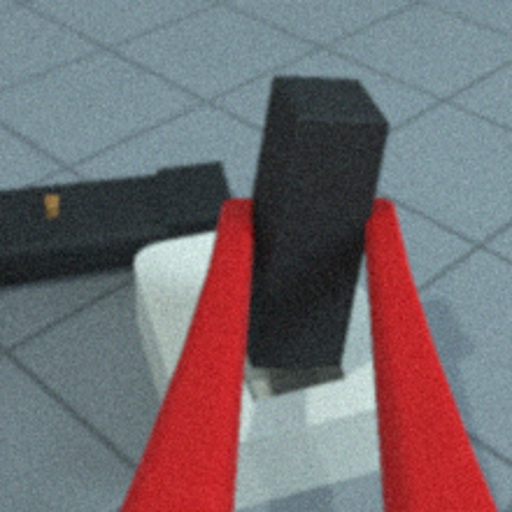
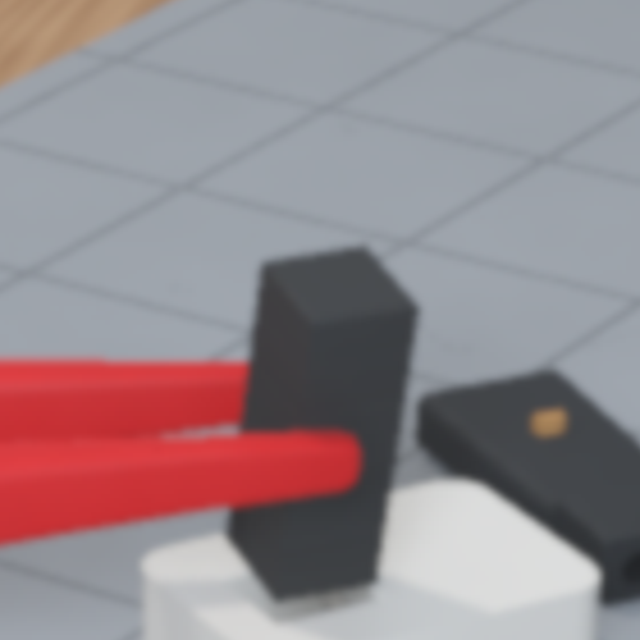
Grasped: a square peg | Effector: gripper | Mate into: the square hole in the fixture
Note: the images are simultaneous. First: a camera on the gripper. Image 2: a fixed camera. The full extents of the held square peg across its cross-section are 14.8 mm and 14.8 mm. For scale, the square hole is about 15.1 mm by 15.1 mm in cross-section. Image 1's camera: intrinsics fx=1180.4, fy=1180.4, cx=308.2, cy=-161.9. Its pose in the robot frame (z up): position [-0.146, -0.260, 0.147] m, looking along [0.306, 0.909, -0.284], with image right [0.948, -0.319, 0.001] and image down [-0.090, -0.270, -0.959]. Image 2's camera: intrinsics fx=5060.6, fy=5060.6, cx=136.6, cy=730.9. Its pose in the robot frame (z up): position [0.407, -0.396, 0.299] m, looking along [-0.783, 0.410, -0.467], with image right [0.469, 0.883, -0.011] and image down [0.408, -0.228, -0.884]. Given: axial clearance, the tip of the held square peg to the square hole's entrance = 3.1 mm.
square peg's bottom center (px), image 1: [284, 340]
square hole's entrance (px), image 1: [284, 356]
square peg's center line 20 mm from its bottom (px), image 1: [305, 229]
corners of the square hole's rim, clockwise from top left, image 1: [227, 336], [313, 316], [344, 377], [252, 399]
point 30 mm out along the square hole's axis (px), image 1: [283, 195]
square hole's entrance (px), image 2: [300, 587]
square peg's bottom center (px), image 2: [300, 565]
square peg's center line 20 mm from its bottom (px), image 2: [318, 435]
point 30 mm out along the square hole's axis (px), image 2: [301, 372]
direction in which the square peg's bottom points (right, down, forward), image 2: [-0.10, 0.80, 0.60]
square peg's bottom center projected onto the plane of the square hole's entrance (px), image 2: [300, 587]
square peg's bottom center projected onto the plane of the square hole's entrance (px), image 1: [284, 356]
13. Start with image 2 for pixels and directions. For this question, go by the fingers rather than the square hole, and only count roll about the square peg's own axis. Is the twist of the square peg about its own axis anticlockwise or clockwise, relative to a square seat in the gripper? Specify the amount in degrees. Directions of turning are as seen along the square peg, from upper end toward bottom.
16 deg anticlockwise
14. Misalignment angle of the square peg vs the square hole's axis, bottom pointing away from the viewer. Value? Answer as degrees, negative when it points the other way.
9
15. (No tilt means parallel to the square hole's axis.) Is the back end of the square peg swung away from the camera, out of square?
No
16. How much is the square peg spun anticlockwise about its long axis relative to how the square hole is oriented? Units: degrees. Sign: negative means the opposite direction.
-3
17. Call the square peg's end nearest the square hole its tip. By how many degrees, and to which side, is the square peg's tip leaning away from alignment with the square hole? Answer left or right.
6 degrees, left
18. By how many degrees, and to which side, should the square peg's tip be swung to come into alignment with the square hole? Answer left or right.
6 degrees, right
